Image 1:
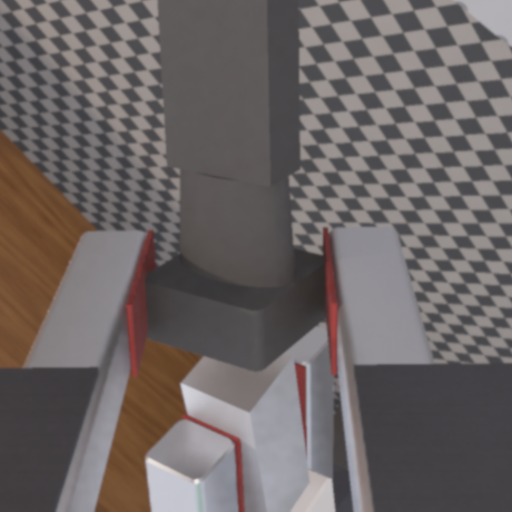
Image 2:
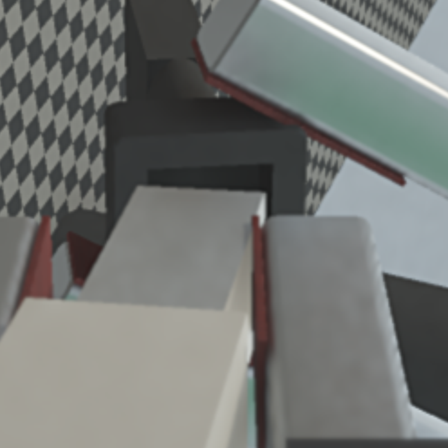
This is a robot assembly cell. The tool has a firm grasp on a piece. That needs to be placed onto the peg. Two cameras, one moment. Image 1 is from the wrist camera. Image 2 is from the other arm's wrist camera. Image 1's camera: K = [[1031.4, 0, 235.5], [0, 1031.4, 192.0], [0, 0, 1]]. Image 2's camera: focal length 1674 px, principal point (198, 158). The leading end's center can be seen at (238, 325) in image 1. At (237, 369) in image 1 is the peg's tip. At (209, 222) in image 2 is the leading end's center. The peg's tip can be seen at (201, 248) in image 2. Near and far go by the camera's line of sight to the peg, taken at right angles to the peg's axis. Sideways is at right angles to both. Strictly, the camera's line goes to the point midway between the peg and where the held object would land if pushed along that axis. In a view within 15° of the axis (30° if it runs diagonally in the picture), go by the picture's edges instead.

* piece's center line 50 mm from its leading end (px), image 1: (228, 47)
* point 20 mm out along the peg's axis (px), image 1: (223, 290)
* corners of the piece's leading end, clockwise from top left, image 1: (140, 337), (220, 284), (332, 314), (260, 374)
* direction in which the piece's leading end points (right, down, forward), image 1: [0.03, 0.94, 0.35]
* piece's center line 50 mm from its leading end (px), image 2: (163, 70)
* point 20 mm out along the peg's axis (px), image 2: (225, 187)
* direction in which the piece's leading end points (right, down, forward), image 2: [0.14, 0.43, -0.89]
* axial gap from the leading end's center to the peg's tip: 11.4 mm
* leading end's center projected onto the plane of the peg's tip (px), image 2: (195, 258)
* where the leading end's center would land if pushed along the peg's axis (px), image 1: (245, 369)
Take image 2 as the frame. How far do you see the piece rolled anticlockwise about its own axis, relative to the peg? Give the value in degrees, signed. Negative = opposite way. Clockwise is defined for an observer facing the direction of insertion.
+1
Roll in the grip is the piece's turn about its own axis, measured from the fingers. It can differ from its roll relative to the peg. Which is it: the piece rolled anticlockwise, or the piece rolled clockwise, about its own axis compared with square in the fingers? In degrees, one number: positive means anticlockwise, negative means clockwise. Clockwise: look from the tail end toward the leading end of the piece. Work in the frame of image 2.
-31
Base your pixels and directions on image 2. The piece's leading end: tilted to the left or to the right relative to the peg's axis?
right
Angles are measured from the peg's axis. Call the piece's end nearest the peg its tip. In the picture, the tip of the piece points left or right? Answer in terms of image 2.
right
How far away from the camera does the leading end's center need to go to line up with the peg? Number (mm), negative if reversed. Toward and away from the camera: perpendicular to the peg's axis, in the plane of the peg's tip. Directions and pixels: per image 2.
-1.6
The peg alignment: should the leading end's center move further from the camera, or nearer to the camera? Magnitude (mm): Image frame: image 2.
nearer, 1.6 mm
